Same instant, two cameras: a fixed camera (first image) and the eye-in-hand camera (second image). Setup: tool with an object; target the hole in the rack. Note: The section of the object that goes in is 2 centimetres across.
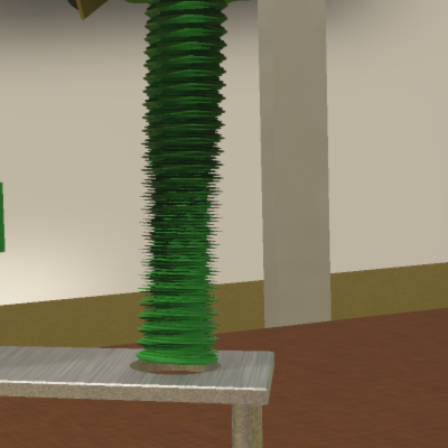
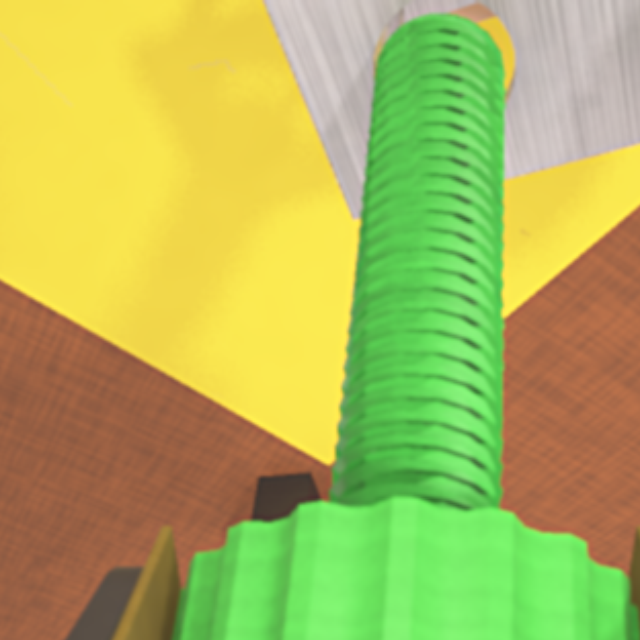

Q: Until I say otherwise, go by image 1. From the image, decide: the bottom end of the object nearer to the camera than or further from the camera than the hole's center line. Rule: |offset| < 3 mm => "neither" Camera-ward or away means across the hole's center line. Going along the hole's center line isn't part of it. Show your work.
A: Image 1: tip at [177, 360], hole at [174, 365]
Image 2: tip at [440, 75], hole at [444, 71]
Let g be the gap along the axis, d the offset away from image 1's camera, and s the offset to the right in image 1
s ≈ 0.5 mm
In image 1 it looks 1.0 mm out along the axis: 0.98 g + 0.2 d = 1.0
In image 2 it looks 0.5 mm out along the axis: 0.46 g + 0.8 d + 0.39 s = 0.5
Solving: g = 1.1 mm, d = -0.2 mm
=> neither
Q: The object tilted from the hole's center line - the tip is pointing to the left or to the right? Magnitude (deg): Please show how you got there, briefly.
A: Tip at [177, 360]
50 mm back along its center line: [182, 152]
If it were straight, that would be at [171, 152]
The difference has a component of 11.2 px to the right
At about 4.27 px/mm, that's 11.2 / 4.27 = 2.6 mm
Its back end leans asin(2.6 / 50) = 3° that way, so its tip points to the left
=> Left, 3°
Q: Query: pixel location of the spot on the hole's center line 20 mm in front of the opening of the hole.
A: [172, 282]
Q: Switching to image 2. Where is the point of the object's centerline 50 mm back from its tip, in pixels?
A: [425, 331]
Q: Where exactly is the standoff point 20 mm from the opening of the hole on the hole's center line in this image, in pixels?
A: [440, 148]
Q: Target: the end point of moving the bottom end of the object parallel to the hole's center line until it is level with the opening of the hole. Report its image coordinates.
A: [440, 71]
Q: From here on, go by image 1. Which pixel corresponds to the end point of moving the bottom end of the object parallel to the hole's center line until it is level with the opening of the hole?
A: [177, 365]
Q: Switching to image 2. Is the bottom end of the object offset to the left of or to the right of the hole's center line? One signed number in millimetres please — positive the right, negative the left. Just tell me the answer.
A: -0.6
